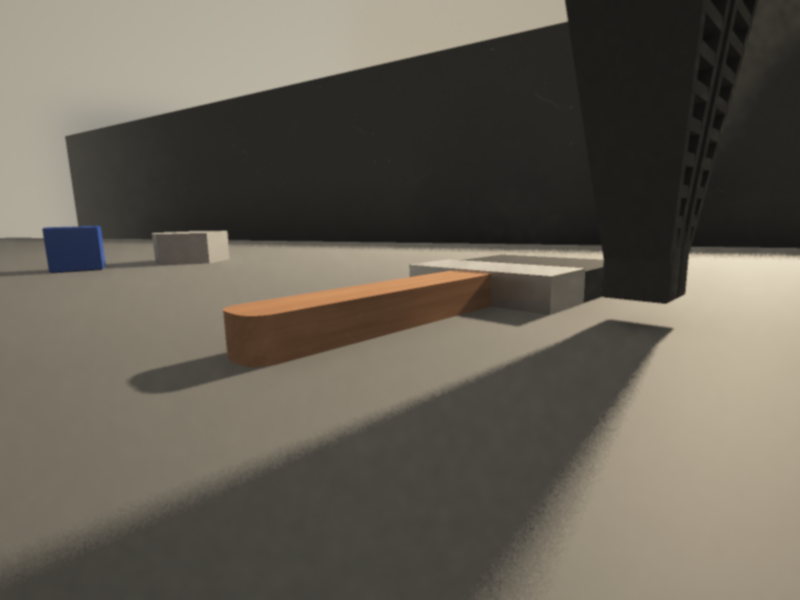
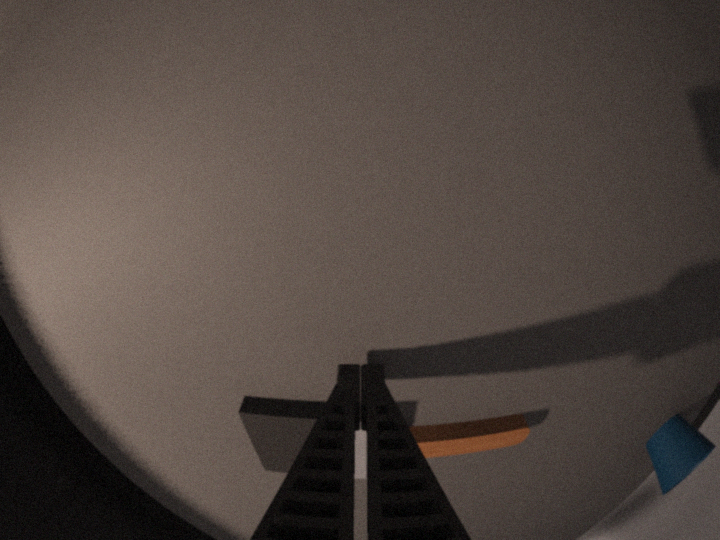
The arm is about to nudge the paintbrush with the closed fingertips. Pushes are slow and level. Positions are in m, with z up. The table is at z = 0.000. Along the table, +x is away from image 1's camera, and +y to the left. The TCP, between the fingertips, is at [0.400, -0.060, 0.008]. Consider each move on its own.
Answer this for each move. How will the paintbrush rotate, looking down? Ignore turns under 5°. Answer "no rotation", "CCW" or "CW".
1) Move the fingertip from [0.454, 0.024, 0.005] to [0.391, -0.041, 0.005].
CCW
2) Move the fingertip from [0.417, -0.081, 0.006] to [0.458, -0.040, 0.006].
CCW
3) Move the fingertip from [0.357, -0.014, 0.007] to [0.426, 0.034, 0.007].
CW
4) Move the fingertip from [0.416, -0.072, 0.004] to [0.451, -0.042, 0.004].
CCW
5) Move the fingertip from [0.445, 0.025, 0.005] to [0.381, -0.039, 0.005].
CCW
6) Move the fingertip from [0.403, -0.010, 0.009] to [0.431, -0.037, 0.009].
CCW
